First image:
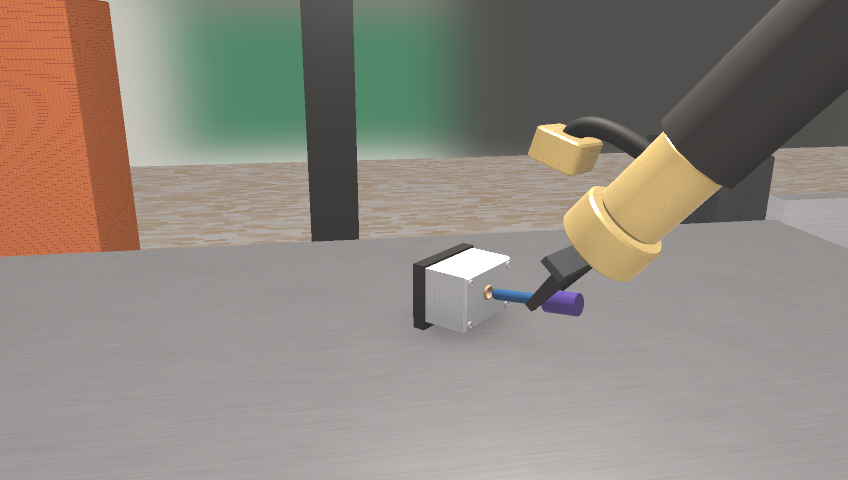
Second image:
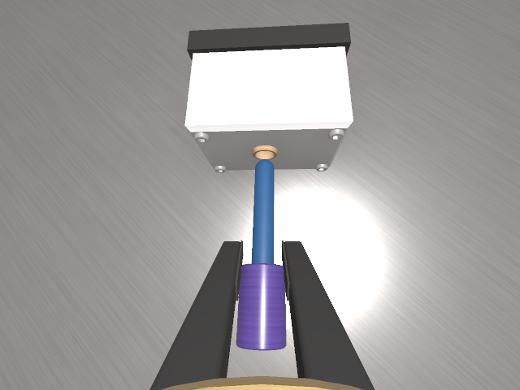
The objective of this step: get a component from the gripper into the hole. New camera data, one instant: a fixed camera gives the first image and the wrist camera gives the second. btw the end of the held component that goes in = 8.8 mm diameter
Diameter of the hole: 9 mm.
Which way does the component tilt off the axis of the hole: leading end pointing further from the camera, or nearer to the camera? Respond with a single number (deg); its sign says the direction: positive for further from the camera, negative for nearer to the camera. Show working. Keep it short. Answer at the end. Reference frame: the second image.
If it were straight, the component would be seen about 66° from end-on
It's seen about 59° from end-on
Its tail end leans 66 - 59 = 7° nearer to the camera, so its leading end points further from the camera
=> +7
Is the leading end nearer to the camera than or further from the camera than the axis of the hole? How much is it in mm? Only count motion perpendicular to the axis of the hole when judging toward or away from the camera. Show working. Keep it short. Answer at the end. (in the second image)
The second image: leading end at (264, 160), hole at (264, 155)
The first image: leading end at (492, 293), hole at (489, 292)
Let g be the gap along the axis, d the offset away from the second image's camera, and s the offset to the right in the second image
s ≈ 0.0 mm
In the second image it looks 2.5 mm out along the axis: 0.9 g + 0.43 d = 2.5
In the first image it looks 0.1 mm across the axis (down is positive): 0.93 d - 0.37 s = 0.1
Solving: g = 2.7 mm, d = 0.1 mm
=> further, 0.1 mm
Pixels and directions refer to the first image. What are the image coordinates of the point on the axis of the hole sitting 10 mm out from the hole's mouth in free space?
(500, 295)
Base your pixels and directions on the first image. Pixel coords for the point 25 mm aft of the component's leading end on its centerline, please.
(520, 297)
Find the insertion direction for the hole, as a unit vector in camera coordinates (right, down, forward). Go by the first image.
[-0.79, -0.18, 0.58]
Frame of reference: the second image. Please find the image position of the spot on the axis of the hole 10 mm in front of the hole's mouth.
(264, 175)
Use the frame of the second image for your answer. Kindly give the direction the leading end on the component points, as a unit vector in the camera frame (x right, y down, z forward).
[0.02, -0.91, 0.41]
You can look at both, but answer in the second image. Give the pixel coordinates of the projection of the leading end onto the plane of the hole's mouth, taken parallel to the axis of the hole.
(264, 155)
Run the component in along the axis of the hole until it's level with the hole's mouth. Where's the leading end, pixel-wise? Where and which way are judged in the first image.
(489, 292)
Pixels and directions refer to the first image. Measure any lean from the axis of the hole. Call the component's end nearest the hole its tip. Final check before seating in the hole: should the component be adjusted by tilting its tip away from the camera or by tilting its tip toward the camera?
It should be adjusted by tilting its tip 3° toward the camera.
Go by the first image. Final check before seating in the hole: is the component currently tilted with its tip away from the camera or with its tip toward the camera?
It is tilted with its tip 3° away from the camera.
